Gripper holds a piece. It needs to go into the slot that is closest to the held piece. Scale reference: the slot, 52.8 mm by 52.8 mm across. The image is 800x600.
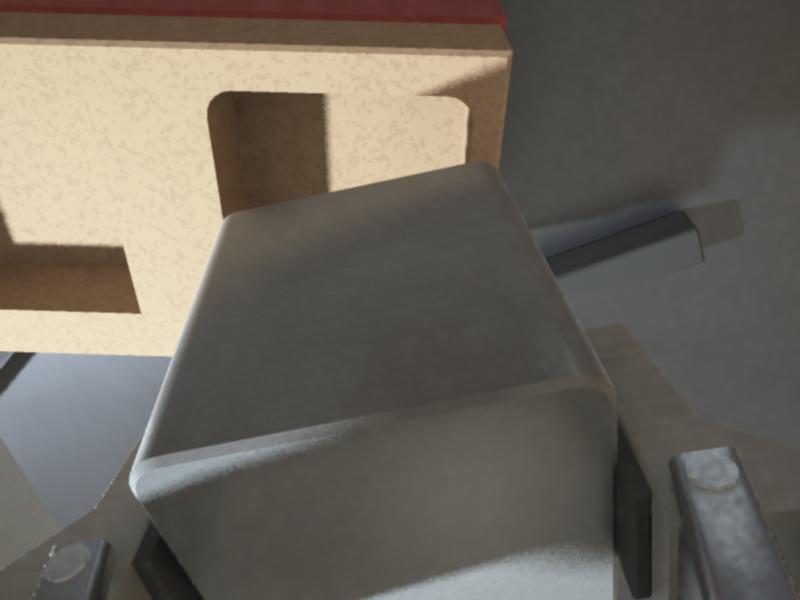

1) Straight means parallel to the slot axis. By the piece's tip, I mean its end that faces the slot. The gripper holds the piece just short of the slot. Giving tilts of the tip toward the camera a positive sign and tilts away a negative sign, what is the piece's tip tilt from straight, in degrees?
-2.6°

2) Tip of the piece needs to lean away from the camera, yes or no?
No

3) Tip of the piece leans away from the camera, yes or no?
Yes

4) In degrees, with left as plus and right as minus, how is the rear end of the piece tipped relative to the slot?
-5.0°

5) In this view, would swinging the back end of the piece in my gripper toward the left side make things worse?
No

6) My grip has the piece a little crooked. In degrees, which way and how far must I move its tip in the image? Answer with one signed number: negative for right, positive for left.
-5.0°

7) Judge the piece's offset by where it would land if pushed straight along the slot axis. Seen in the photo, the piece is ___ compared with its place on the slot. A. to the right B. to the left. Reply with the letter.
A

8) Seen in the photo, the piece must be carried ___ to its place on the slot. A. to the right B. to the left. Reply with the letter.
B

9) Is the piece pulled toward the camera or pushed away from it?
pushed

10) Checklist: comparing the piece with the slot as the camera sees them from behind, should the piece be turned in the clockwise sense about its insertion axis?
Yes

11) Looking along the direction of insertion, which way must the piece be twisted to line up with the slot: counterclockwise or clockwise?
clockwise

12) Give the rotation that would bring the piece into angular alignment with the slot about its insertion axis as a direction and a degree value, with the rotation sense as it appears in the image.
clockwise 12.2 deg
